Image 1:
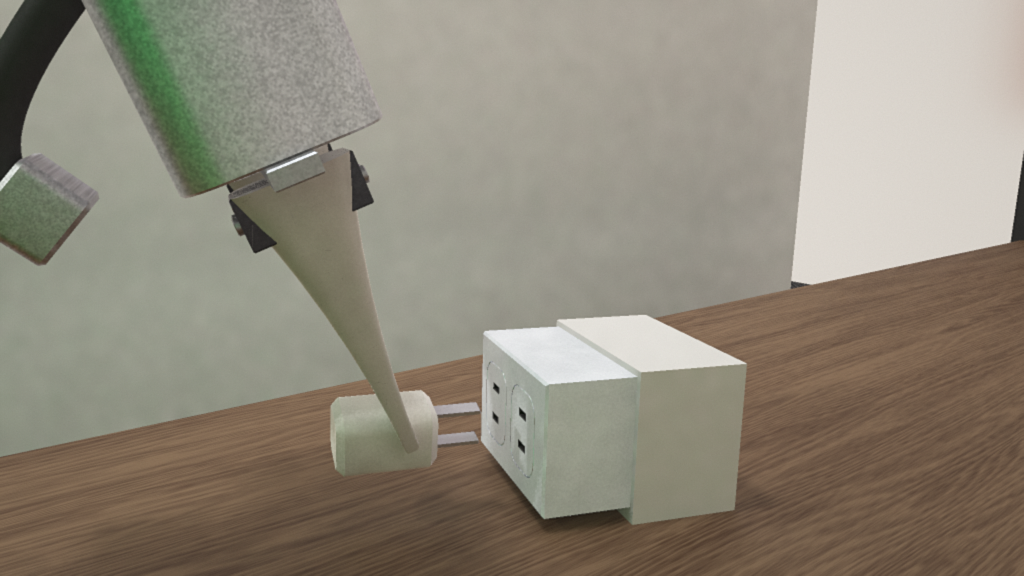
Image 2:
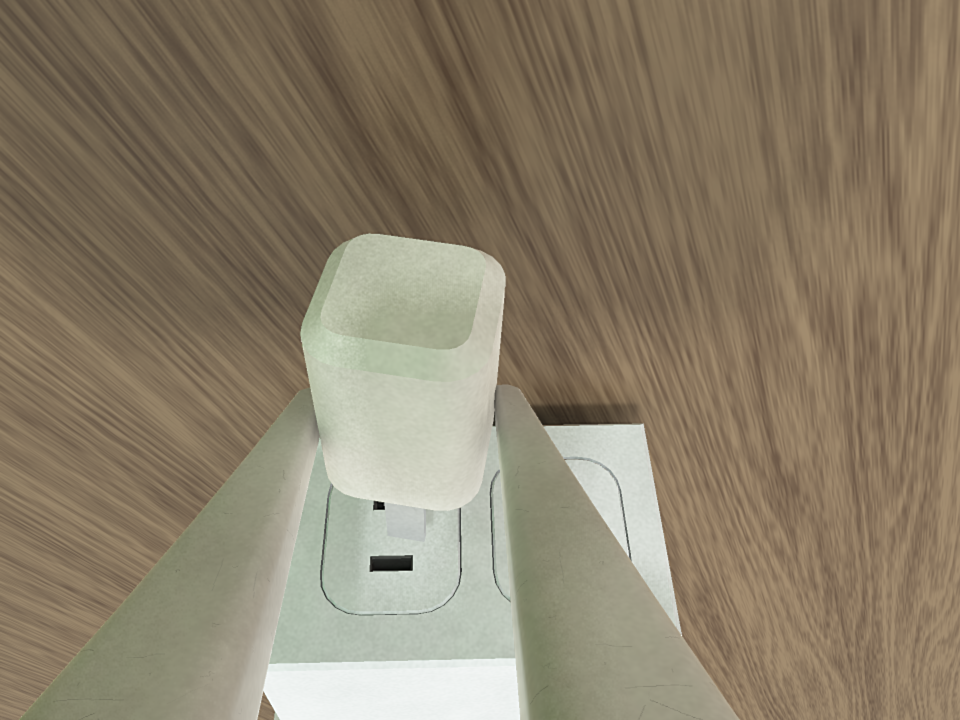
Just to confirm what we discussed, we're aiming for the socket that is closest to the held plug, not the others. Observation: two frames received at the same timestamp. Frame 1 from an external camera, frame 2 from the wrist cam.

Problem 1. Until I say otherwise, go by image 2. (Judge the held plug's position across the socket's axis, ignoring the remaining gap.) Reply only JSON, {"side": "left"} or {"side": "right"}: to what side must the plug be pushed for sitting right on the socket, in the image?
{"side": "left"}
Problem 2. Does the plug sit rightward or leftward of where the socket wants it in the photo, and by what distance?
Rightward, 4.6 mm
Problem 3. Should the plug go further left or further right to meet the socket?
left
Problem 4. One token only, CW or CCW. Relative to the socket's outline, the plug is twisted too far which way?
CW
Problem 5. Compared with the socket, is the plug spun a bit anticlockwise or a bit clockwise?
clockwise
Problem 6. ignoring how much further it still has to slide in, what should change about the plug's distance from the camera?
make it farther
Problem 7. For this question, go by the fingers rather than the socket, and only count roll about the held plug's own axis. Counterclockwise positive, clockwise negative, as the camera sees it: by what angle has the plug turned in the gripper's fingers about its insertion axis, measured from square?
-11°
